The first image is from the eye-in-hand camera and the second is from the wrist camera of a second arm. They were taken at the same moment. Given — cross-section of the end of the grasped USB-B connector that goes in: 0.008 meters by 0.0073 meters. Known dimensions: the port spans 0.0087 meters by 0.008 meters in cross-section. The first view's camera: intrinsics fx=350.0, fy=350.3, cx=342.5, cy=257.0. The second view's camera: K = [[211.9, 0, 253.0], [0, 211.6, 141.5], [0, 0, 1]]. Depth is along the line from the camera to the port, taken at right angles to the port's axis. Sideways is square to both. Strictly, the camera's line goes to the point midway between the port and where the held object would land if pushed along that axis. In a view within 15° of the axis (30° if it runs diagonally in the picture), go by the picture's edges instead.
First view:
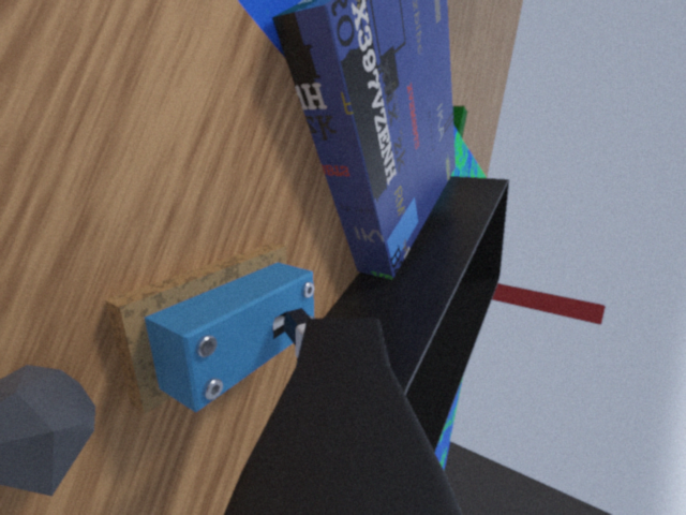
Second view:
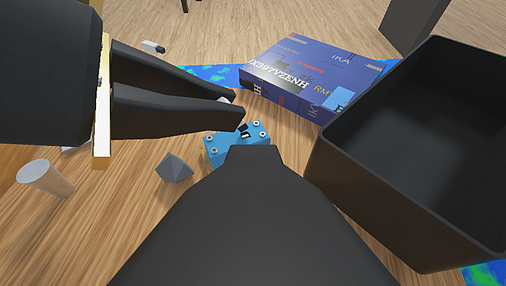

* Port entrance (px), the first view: (281, 324)
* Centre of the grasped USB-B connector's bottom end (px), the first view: (294, 318)
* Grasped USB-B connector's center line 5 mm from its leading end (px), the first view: (300, 325)
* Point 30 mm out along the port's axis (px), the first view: (352, 350)
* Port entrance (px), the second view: (245, 135)
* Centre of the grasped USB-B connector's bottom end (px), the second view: (243, 127)
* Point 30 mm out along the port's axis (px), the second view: (243, 110)
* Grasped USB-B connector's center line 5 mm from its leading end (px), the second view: (241, 125)
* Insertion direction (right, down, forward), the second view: [0.00, 0.62, 0.79]
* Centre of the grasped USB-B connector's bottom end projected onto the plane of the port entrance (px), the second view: (243, 131)
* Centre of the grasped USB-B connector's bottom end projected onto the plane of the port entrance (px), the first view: (281, 313)
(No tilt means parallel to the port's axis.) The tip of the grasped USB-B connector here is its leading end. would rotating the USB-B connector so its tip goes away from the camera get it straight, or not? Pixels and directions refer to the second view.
no
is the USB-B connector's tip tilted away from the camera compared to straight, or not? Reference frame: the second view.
yes
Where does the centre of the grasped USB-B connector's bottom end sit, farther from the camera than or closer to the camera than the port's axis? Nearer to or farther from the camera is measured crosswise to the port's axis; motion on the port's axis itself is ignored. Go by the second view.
Farther
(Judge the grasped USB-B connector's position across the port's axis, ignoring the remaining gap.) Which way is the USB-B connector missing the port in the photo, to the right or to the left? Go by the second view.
It's missing it to the left.
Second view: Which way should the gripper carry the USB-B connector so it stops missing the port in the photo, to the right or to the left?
It should carry it to the right.
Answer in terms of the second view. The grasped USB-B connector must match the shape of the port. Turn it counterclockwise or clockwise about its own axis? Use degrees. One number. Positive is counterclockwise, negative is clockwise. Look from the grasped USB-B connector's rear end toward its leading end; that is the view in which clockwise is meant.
0
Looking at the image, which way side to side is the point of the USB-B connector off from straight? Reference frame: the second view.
Right
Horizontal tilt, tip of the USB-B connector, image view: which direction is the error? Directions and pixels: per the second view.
Right
